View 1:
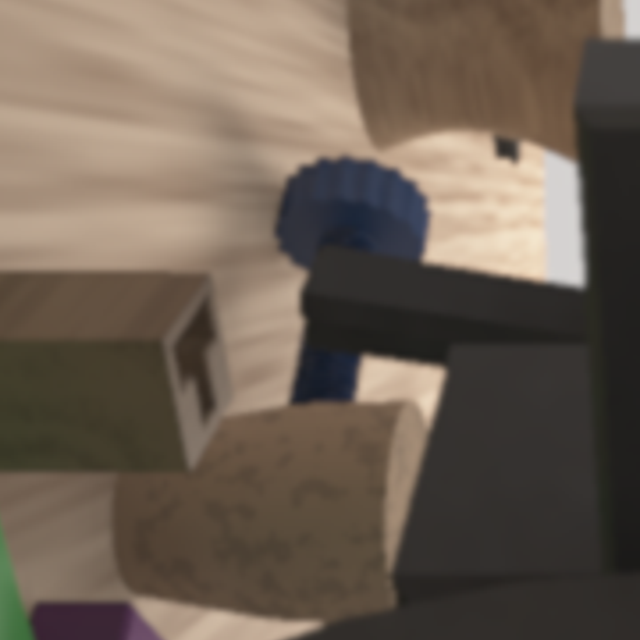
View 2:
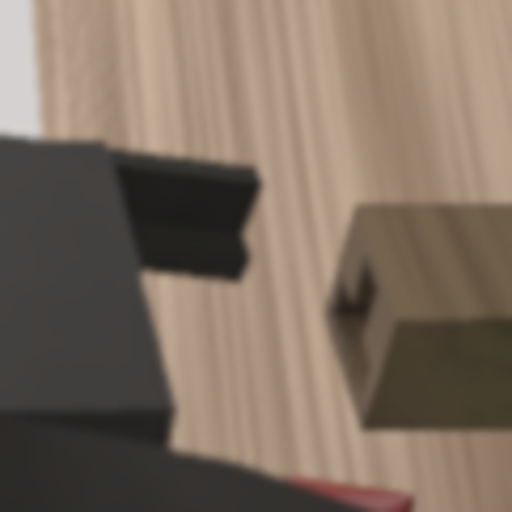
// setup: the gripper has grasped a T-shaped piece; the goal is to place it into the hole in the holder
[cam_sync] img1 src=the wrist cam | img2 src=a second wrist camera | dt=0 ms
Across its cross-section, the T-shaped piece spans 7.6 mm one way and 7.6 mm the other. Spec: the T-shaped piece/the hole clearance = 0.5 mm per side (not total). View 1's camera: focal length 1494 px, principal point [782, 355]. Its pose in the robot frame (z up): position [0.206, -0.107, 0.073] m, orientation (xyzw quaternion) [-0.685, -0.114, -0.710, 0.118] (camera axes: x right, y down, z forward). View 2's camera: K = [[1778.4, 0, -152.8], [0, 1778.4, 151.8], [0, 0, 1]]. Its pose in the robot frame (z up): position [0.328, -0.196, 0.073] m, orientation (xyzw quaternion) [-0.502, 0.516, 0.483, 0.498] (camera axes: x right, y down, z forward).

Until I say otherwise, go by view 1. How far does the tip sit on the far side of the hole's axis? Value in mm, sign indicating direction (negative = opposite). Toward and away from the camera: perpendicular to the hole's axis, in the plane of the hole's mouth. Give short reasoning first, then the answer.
View 1: tip at [308, 304], hole at [201, 369]
View 2: tip at [248, 215], hole at [357, 316]
Let g be the gap along the axis, d the offset away from view 1's camera, and s the offset downward in view 1
s ≈ -5.4 mm
In view 1 it looks 8.5 mm out along the axis: 0.94 g + 0.33 d + 0.01 s = 8.5
In view 2 it looks -7.8 mm across the axis (down is positive): -0.96 d - 0.27 s = -7.8
Solving: g = 5.7 mm, d = 9.6 mm
Answer: 9.6
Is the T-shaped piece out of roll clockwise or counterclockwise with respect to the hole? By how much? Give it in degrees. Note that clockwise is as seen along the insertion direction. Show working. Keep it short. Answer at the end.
Across its tip, its midline runs from [307, 336] to [308, 271]
Matched to the hole, that would run from [306, 338] to [309, 269]
So it's rolled about 6° counterclockwise
Answer: 6 deg counterclockwise
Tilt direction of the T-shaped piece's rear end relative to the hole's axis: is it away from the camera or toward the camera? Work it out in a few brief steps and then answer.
If it were straight, the T-shaped piece would be seen about 75° from end-on
It's seen about 79° from end-on
Its rear end leans 79 - 75 = 4° away from the camera, so its tip points toward the camera
Answer: away
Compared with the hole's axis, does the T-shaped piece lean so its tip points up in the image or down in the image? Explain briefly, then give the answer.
Tip at [308, 304]
20 mm back along its center line: [542, 341]
If it were straight, that would be at [544, 305]
The difference has a component of 35.8 px down in the image
At about 11.59 px/mm, that's 35.8 / 11.59 = 3.1 mm
Its rear end leans asin(3.1 / 20) = 9° that way, so its tip points up in the image
Answer: up
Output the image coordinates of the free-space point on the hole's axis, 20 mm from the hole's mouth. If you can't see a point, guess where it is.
[456, 370]
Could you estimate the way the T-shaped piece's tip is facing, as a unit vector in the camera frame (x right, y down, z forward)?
[-0.98, -0.15, -0.11]
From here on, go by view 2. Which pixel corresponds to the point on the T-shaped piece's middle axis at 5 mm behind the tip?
[186, 207]
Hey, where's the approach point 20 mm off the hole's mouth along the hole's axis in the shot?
[81, 317]
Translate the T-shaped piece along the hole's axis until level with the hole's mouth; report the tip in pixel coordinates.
[322, 215]
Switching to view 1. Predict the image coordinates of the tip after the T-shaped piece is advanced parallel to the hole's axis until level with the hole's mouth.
[240, 304]
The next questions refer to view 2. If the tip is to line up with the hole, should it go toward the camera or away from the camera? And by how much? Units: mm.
8.0 mm toward
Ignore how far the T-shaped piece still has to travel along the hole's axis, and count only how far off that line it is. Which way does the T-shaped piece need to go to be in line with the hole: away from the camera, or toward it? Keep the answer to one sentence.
It needs to go toward the camera.
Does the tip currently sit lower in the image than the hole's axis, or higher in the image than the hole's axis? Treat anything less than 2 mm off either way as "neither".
higher
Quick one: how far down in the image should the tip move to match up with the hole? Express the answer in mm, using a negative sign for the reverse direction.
7.5
